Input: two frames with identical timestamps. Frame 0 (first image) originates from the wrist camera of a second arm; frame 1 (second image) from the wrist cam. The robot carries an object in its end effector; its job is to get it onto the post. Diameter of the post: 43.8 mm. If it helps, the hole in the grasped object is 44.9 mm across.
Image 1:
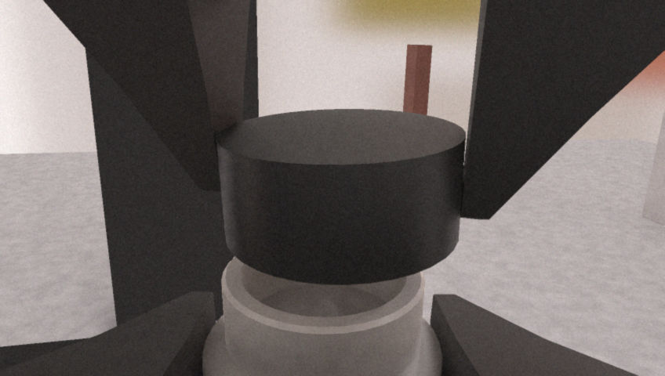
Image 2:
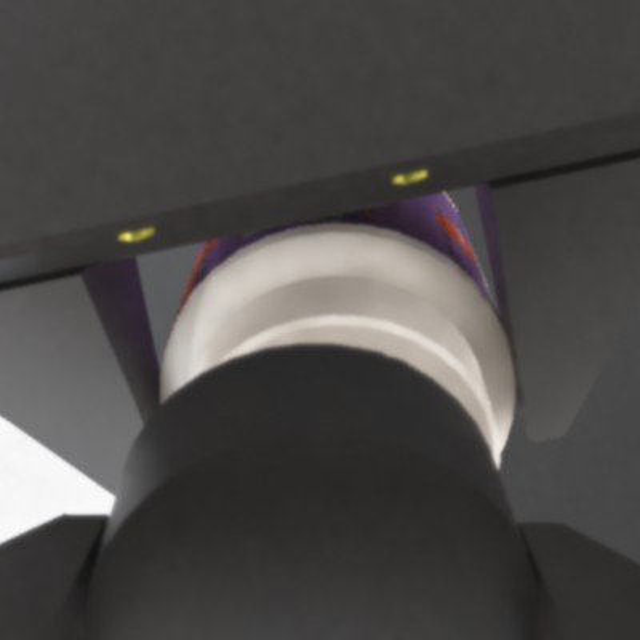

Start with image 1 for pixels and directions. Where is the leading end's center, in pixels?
[341, 228]
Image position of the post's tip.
[323, 269]
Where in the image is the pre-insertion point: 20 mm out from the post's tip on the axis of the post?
[324, 182]
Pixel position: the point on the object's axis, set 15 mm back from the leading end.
[340, 159]
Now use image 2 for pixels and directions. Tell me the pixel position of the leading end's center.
[310, 514]
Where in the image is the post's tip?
[339, 467]
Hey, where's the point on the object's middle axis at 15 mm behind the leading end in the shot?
[313, 593]
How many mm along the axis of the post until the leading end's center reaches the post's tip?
10 mm
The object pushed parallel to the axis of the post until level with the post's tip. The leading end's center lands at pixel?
[312, 471]
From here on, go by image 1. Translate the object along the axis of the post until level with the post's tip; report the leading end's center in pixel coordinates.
[340, 269]
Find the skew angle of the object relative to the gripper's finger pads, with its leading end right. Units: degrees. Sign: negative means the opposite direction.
2
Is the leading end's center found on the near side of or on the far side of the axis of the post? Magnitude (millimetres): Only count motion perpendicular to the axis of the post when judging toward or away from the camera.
0 mm
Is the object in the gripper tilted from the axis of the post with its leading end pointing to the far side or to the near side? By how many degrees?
1 deg to the near side
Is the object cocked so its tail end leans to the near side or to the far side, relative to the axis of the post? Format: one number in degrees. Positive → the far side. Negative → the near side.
1
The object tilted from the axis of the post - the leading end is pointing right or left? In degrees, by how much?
2 deg right
